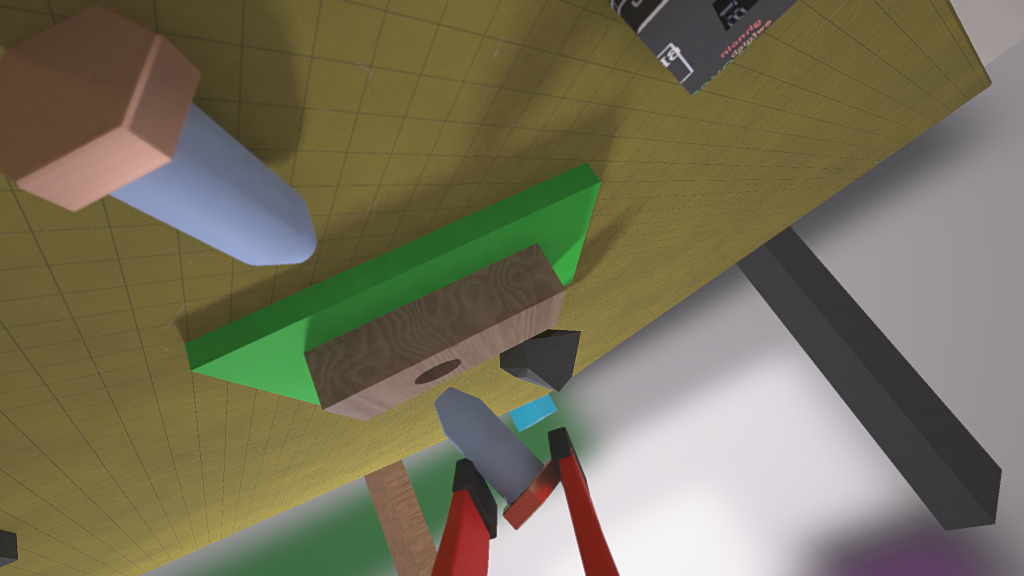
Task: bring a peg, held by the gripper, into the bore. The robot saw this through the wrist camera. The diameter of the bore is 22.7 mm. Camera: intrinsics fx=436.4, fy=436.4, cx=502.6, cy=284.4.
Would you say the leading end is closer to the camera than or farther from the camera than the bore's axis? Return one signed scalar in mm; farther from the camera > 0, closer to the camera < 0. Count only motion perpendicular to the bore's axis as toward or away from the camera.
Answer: -10.9

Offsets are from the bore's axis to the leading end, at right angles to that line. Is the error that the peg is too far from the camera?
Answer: No

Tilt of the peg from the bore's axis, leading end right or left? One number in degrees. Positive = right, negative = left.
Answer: -19

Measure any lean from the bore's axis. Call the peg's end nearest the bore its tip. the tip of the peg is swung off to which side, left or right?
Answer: left

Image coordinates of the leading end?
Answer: [442, 395]

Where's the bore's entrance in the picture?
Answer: [438, 371]

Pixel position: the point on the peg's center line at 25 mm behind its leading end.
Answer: [485, 441]

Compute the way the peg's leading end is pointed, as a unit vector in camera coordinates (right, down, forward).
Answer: [-0.71, -0.65, 0.27]

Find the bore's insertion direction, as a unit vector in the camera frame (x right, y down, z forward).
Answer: [-0.45, -0.82, 0.35]

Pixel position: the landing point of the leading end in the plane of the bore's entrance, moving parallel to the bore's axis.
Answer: [430, 368]

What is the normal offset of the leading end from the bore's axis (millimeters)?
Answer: 11.1
